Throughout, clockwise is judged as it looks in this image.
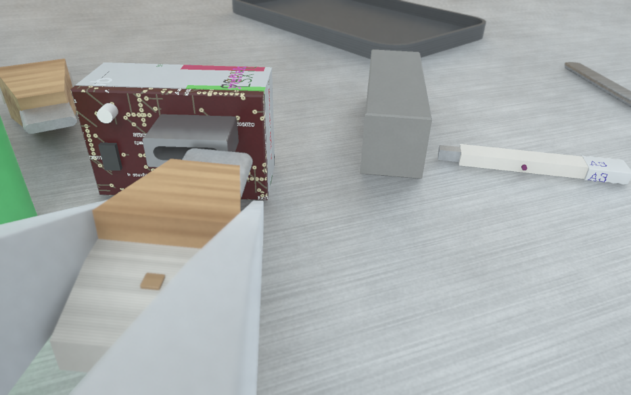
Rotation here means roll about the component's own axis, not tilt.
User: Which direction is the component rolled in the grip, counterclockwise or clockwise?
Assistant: clockwise
